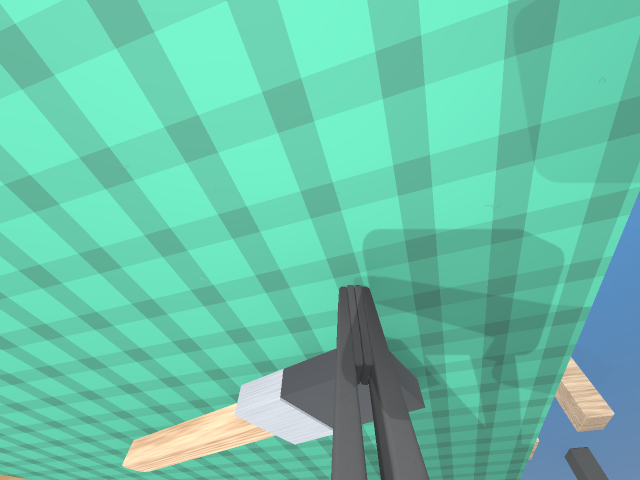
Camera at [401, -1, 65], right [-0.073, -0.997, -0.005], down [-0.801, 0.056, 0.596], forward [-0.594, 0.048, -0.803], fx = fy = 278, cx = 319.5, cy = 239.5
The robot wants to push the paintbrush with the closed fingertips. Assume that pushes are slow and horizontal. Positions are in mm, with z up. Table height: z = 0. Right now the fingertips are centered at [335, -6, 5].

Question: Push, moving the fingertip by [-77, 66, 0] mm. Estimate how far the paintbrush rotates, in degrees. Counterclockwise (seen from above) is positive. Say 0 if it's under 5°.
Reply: 0
